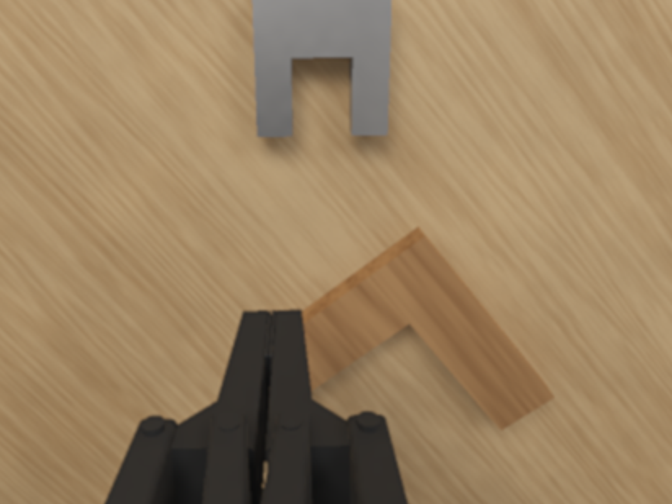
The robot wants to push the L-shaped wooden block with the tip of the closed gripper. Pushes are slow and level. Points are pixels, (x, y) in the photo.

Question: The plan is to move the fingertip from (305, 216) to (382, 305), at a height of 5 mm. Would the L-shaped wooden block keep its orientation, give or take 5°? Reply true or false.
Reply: true
